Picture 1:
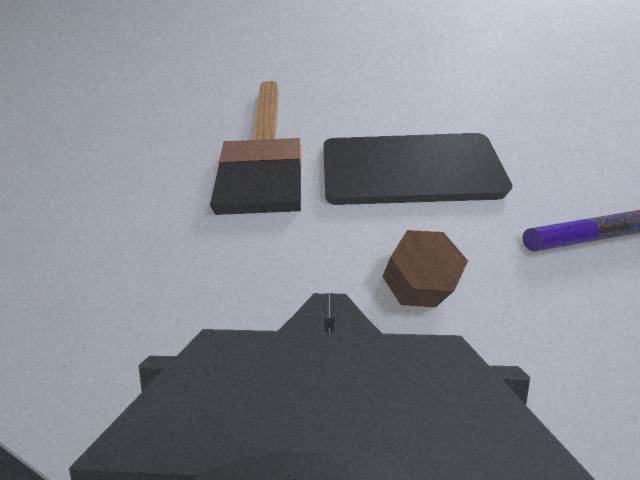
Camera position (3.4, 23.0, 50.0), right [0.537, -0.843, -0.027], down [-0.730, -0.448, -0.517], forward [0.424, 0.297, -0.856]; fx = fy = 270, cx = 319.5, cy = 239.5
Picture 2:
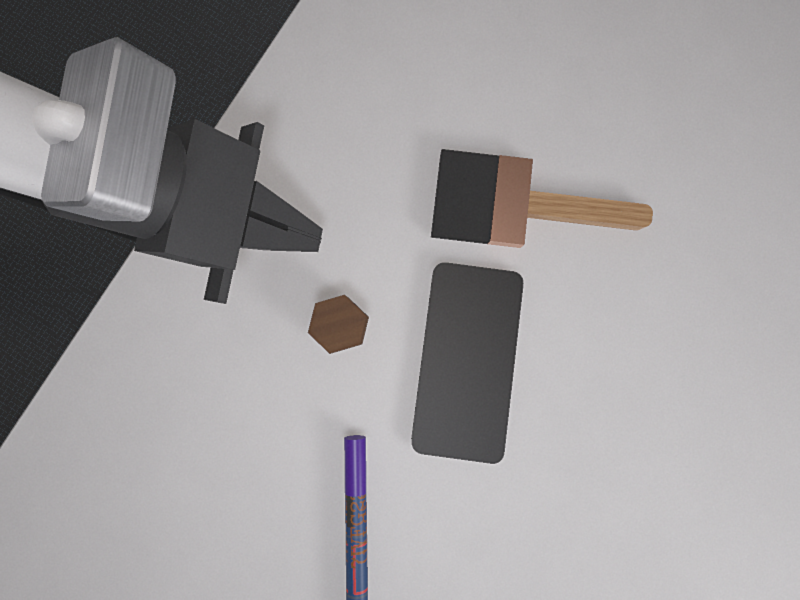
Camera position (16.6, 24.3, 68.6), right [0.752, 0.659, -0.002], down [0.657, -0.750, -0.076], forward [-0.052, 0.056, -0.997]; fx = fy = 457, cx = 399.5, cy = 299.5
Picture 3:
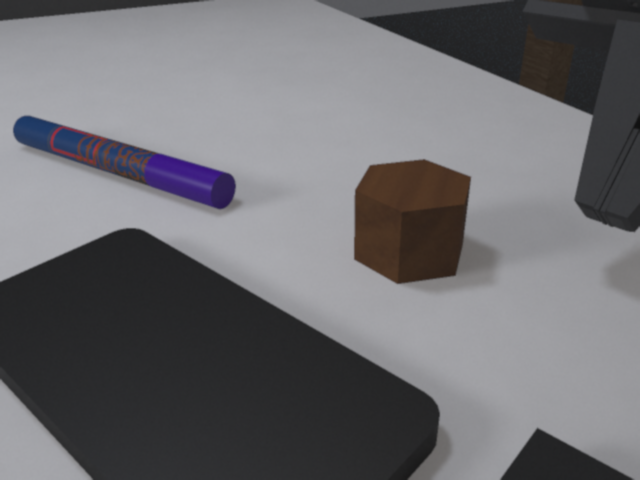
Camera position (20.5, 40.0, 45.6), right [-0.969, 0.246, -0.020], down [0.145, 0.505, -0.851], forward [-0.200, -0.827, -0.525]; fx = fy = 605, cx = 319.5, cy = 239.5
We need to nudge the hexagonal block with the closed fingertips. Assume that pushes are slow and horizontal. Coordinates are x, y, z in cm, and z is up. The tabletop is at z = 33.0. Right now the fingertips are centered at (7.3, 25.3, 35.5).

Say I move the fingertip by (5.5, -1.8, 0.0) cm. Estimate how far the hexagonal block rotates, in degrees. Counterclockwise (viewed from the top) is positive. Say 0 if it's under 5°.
-20

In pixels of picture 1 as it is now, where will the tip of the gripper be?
(401, 247)

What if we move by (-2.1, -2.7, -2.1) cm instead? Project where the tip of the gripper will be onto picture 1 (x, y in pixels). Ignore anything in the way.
(350, 377)

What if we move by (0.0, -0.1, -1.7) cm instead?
(331, 316)
